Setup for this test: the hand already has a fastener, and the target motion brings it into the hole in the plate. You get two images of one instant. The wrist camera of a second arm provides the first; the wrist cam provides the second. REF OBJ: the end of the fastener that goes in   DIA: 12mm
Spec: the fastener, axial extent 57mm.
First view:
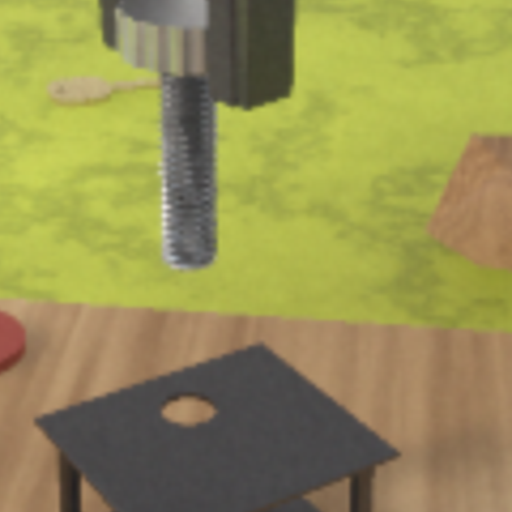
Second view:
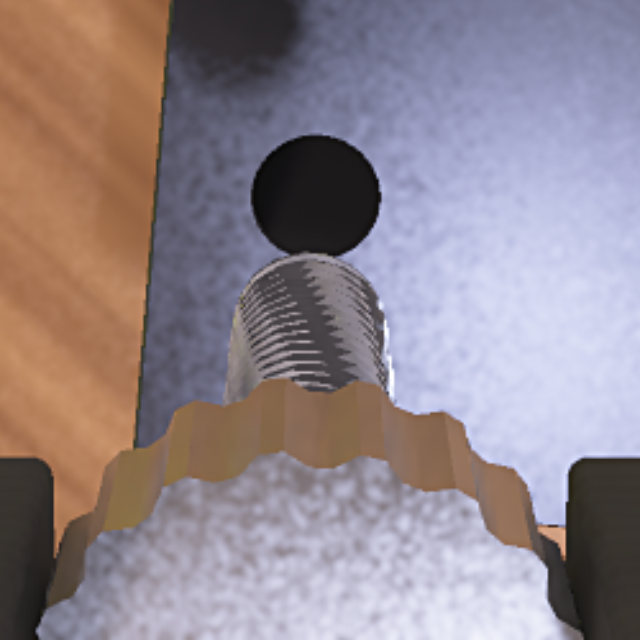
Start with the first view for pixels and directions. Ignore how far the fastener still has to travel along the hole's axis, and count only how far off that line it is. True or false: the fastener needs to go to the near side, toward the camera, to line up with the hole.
True
